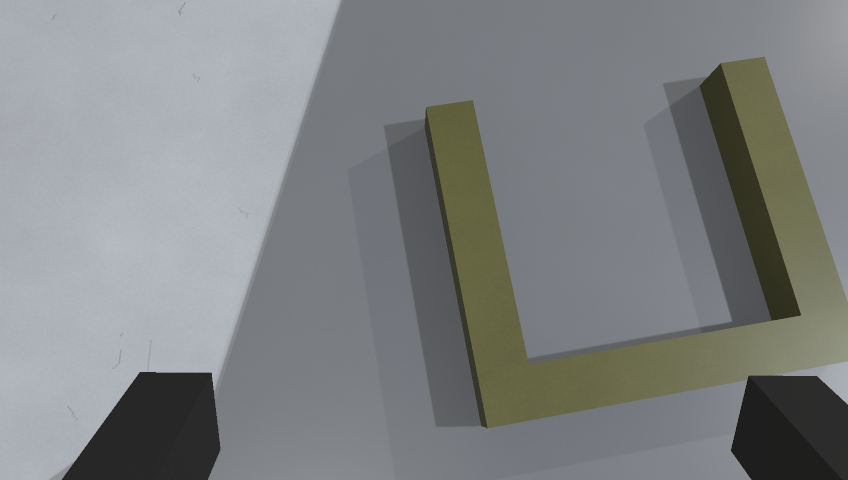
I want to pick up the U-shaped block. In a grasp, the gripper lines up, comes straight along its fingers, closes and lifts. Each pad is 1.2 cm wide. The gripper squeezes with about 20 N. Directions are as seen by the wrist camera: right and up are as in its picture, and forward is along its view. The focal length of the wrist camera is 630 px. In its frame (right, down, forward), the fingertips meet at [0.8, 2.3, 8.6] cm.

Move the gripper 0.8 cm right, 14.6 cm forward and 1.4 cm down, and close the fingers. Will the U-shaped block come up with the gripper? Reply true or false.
false
